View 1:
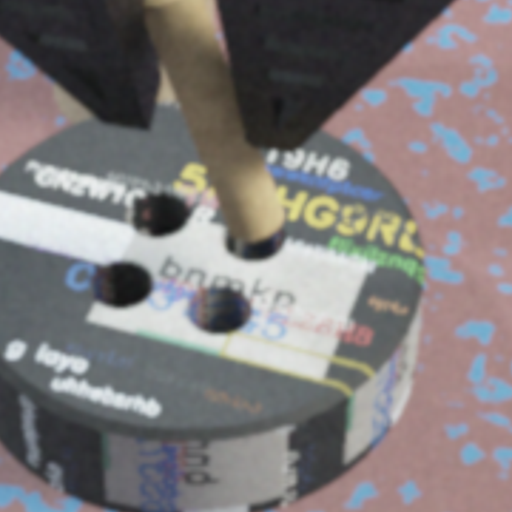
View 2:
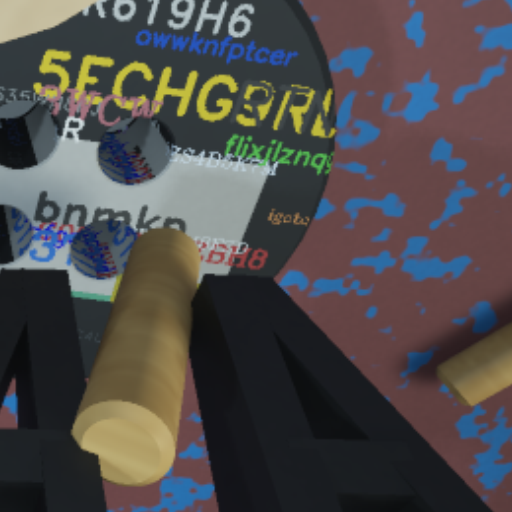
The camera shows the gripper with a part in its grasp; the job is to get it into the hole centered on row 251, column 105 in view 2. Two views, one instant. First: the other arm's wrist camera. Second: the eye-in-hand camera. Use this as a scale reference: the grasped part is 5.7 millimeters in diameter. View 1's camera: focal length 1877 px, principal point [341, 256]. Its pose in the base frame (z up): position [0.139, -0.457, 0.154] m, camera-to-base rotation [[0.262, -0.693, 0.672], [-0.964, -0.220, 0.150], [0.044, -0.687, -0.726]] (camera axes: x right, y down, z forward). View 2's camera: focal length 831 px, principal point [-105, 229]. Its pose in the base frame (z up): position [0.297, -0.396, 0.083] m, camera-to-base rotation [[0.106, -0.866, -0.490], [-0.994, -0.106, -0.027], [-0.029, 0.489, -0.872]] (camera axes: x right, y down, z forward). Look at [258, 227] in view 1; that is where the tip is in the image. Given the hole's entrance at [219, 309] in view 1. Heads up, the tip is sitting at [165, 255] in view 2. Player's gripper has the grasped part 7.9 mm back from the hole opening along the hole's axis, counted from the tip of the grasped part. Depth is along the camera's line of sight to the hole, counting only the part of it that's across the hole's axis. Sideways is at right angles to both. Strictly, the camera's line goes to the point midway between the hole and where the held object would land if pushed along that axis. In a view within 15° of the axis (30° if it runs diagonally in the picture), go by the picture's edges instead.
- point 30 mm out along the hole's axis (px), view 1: [218, 82]
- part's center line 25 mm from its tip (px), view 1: [175, 13]
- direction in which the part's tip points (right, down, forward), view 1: [0.28, 0.77, 0.58]
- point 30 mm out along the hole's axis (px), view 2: [194, 489]
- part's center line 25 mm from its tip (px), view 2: [128, 418]
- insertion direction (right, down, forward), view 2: [0.03, -0.49, 0.87]
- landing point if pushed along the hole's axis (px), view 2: [143, 211]
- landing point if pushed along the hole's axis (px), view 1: [257, 282]
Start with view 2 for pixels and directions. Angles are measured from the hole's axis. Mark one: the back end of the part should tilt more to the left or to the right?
right
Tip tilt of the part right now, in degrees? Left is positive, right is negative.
-15°
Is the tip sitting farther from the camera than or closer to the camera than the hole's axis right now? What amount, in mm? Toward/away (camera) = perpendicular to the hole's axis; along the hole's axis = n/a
closer, 2.5 mm
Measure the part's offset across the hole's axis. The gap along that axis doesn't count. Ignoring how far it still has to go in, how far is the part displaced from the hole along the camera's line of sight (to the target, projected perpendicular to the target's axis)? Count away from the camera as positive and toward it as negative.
-2.5 mm
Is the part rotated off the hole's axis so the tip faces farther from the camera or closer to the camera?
farther
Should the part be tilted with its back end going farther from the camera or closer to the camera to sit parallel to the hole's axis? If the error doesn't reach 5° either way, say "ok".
farther
